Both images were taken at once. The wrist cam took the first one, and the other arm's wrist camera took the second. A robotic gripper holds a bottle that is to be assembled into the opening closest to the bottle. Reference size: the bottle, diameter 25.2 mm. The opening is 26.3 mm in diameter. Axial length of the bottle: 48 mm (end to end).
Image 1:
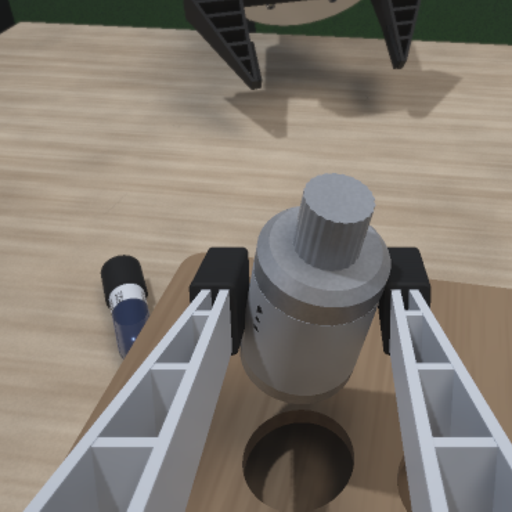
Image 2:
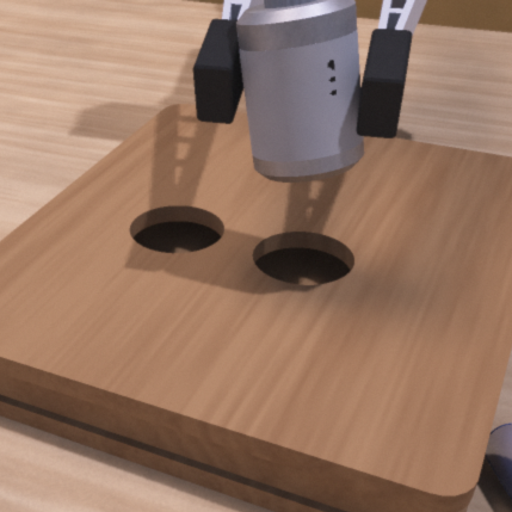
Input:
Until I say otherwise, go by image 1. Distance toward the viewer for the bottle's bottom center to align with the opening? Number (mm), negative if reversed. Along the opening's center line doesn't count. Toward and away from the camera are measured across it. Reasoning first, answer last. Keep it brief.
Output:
Image 1: bottom at x=296, y=355, opening at x=298, y=457
Image 2: bottom at x=309, y=167, opening at x=303, y=256
Let g be the gap along the axis, d the offset away from image 1's camera, and s the offset to the right in image 1
s ≈ 0.8 mm
In image 1 it looks 20.4 mm out along the axis: 0.55 g + 0.83 d = 20.4
In image 2 it looks 20.6 mm out along the axis: 0.85 g - 0.52 d - 0.01 s = 20.6
Solving: g = 28.0 mm, d = 6.1 mm
Answer: 6.1

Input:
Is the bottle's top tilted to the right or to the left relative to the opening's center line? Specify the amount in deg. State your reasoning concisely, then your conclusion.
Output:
Bottom at x=296, y=355
30 mm back along its center line: x=321, y=265
If it were straight, that would be at x=291, y=248
The difference has a component of 28.6 px to the right
At about 5.23 px/mm, that's 28.6 / 5.23 = 5.5 mm
Its top leans asin(5.5 / 30) = 11° that way, so its bottom points to the left
Answer: Right, 11°

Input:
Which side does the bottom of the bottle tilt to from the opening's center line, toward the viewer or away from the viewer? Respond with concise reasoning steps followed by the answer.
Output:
If it were straight, the bottle would be seen about 42° from end-on
It's seen about 34° from end-on
Its top leans 42 - 34 = 8° toward the viewer, so its bottom points away from the viewer
Answer: Away
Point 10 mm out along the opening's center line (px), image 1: x=297, y=430
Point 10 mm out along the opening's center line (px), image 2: x=306, y=222
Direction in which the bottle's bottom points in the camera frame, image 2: [0.17, 0.87, 0.47]
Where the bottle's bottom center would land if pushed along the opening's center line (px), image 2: x=298, y=269
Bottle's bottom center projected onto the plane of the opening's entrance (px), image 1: x=300, y=434

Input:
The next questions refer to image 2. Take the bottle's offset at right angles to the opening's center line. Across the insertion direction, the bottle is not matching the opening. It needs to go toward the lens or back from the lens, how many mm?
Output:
Back from the lens, 6.0 mm.

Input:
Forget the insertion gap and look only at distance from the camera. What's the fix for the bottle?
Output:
Move it away from the camera.
